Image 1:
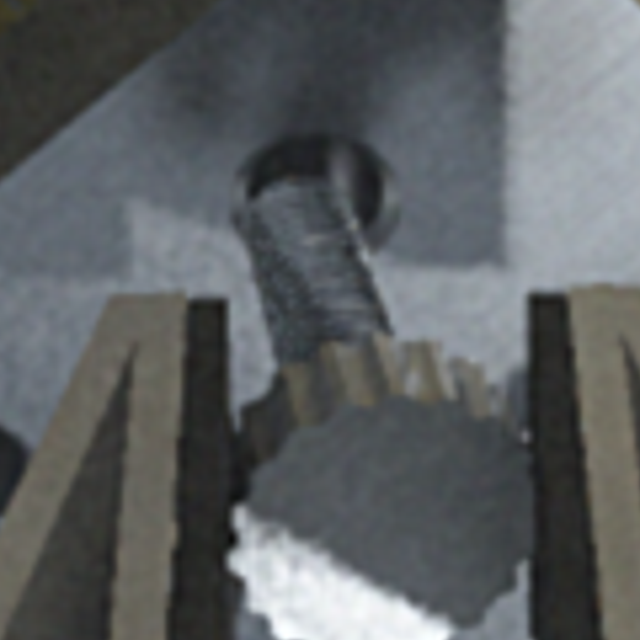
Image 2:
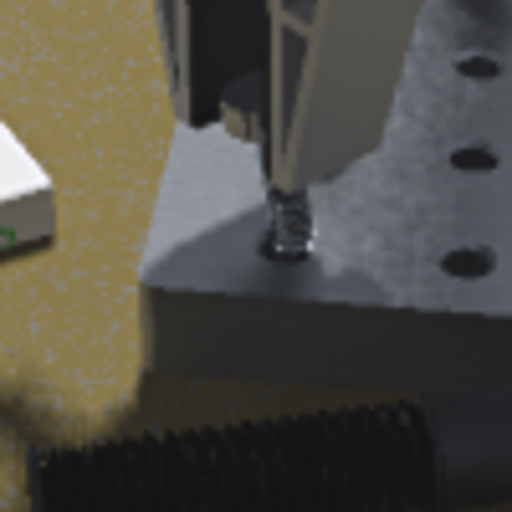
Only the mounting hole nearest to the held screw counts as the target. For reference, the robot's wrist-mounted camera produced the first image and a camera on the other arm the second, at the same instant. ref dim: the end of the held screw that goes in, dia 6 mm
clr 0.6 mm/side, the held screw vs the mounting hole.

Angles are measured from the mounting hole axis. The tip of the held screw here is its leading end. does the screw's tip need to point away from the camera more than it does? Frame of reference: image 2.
yes

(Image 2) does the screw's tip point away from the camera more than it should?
no

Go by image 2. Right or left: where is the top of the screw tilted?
left

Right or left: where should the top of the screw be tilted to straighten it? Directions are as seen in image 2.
right

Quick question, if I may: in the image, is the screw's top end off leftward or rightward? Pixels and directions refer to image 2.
It is off 9° leftward.

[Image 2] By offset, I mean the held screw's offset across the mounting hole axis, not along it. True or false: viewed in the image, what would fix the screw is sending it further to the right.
False

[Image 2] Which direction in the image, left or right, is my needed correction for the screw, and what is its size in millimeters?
Left, 1 mm

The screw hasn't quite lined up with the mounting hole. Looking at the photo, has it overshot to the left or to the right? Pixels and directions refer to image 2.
It has overshot to the right.
